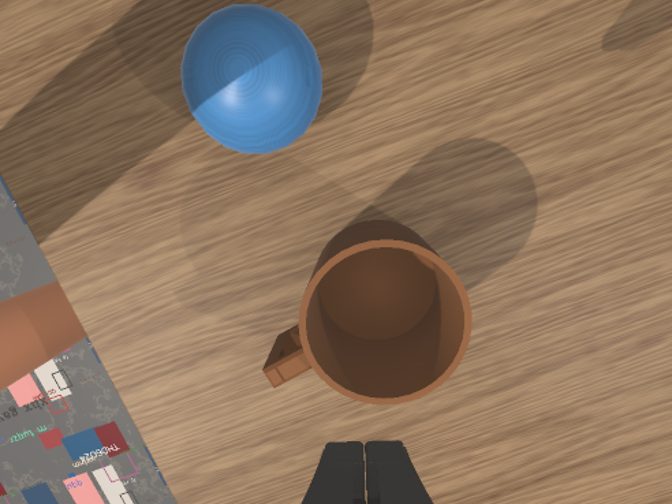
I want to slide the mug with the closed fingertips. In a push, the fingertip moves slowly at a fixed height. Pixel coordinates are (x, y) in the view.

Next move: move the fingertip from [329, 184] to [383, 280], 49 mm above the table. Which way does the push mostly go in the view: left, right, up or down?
down

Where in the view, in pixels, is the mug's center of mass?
[370, 302]

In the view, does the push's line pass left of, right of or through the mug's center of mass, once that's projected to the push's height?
Right of it

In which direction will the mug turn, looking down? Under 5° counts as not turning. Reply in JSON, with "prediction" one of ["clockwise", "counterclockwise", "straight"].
{"prediction": "clockwise"}
